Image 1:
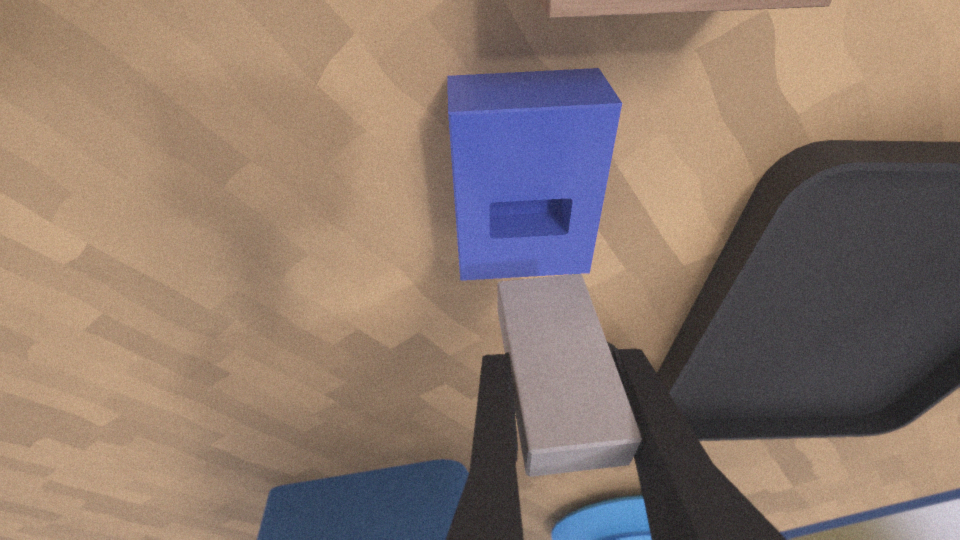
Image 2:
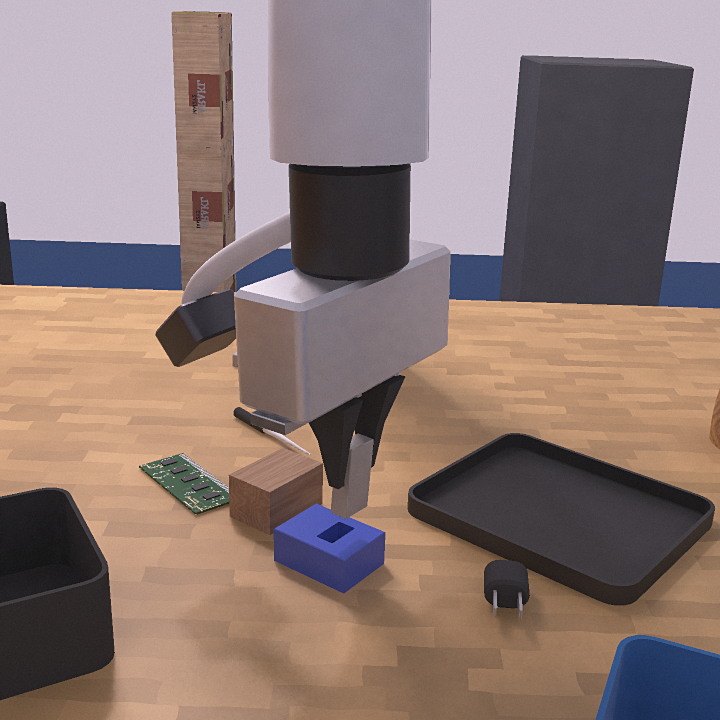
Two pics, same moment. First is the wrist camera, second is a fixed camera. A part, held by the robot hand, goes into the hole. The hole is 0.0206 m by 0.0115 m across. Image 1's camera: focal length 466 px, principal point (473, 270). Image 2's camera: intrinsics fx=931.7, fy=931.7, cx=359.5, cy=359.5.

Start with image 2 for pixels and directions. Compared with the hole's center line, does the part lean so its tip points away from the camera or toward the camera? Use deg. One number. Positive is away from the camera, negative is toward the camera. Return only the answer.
-1

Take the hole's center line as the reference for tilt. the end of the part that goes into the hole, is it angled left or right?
left

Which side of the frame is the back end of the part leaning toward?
Right

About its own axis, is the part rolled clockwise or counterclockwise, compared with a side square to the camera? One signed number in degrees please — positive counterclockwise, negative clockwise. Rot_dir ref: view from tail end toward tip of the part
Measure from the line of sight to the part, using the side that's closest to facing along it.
-34

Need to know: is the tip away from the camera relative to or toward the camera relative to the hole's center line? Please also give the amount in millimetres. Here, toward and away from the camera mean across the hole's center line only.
5 mm toward

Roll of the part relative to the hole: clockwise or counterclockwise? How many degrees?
1° counterclockwise

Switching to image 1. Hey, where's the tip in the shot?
(538, 291)

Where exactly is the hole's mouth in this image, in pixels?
(530, 219)

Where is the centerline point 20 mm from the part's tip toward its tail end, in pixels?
(556, 361)

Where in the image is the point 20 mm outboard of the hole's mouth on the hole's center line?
(542, 273)

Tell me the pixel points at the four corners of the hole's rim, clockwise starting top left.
(489, 202), (573, 198), (568, 234), (489, 238)

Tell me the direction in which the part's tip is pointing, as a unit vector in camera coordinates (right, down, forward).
[-0.10, -0.70, 0.71]

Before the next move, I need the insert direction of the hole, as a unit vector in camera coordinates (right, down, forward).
[-0.05, -0.68, 0.73]

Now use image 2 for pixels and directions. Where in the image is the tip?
(348, 509)

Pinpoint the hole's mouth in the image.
(335, 532)

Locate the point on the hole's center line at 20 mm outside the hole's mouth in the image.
(336, 500)

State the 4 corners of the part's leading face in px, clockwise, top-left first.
(331, 512), (352, 500), (366, 506), (345, 519)

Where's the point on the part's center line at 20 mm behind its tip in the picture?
(351, 476)

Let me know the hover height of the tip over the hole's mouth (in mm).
17

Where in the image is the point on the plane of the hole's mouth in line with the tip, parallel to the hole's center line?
(348, 537)

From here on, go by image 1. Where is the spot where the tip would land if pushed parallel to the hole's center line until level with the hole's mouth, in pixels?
(528, 245)

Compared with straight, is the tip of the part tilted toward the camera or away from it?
The tip is tilted 2° toward the camera.
